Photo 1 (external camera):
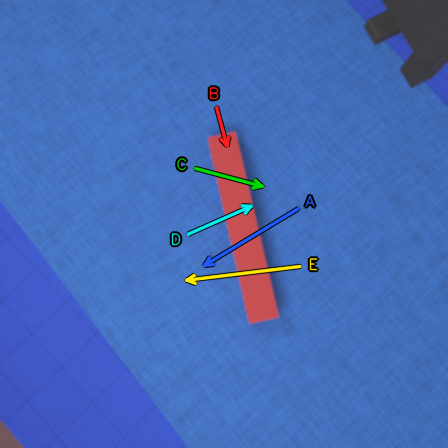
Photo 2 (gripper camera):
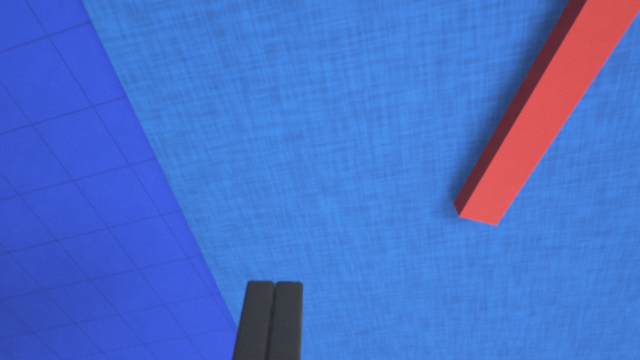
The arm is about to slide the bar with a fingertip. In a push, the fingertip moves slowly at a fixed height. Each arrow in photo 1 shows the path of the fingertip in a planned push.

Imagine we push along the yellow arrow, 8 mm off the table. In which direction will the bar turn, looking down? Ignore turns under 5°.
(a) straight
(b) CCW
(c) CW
c
